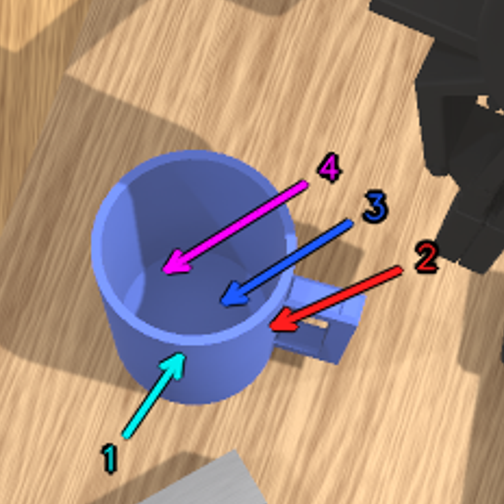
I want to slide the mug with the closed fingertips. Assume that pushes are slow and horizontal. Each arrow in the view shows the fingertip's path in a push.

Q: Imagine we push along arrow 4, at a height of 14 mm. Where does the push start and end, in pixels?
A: From (304, 184) to (167, 269)

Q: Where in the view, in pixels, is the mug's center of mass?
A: (209, 299)

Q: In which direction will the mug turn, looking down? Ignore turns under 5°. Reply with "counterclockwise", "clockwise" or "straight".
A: counterclockwise
